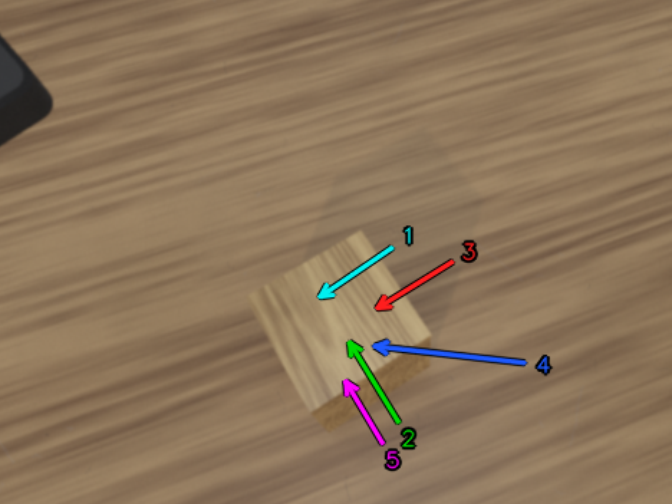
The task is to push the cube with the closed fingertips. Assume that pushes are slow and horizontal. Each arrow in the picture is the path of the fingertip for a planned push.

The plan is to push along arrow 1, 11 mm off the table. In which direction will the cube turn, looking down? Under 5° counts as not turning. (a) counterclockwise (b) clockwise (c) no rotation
a

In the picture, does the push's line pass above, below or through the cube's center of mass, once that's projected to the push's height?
Above it

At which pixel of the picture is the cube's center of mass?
(344, 334)

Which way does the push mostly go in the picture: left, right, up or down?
left

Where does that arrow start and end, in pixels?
From (391, 248) to (320, 296)
